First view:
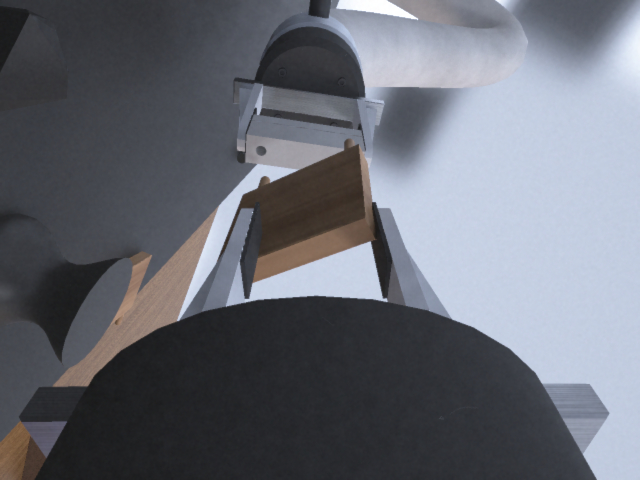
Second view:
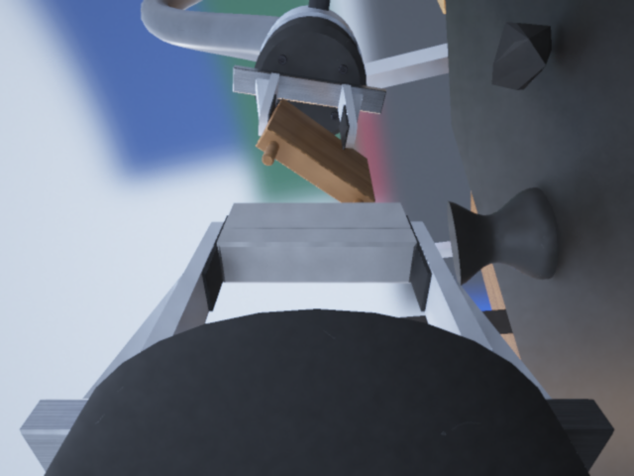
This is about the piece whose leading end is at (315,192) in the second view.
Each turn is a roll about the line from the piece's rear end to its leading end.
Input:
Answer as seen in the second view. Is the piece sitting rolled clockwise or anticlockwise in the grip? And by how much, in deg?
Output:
27 degrees clockwise
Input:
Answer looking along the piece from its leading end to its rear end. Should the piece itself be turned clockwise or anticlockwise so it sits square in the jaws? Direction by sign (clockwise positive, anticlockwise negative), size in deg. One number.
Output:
-27
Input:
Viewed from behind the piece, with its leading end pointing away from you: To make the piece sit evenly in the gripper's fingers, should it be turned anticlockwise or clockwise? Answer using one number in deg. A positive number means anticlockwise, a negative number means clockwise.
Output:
-27
